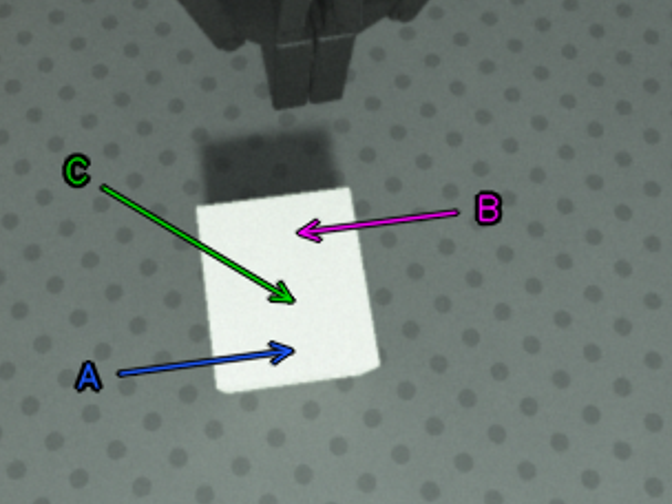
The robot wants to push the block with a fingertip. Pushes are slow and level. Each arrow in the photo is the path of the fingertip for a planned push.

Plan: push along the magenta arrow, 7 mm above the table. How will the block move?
It slides, and turns counterclockwise by about 35° (seen from above).

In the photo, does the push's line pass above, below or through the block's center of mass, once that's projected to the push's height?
Above it

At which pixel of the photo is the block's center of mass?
(284, 296)

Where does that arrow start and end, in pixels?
From (455, 212) to (300, 232)
